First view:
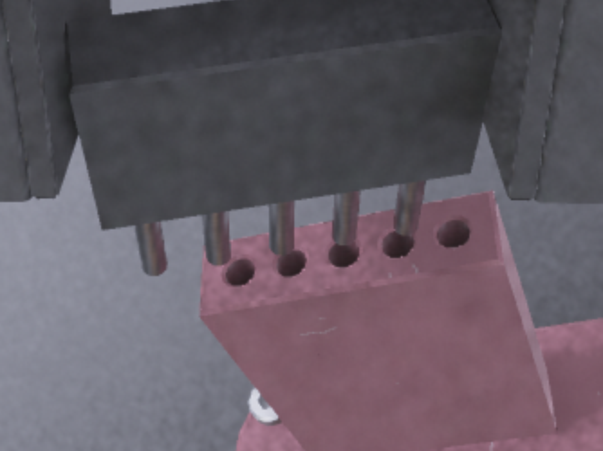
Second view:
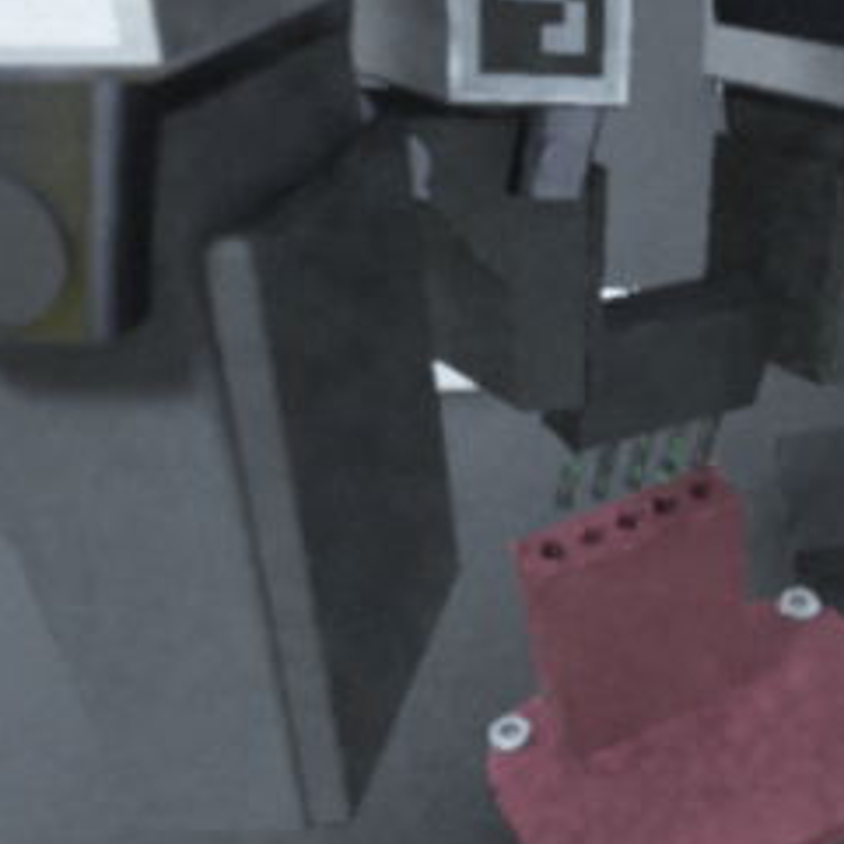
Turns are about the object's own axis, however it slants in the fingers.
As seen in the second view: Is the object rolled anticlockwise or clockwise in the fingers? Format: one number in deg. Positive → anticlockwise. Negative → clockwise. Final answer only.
11

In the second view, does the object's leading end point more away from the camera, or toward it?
away

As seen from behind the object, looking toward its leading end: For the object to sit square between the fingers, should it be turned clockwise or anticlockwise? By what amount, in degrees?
clockwise, 11°

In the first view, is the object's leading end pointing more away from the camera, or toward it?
away
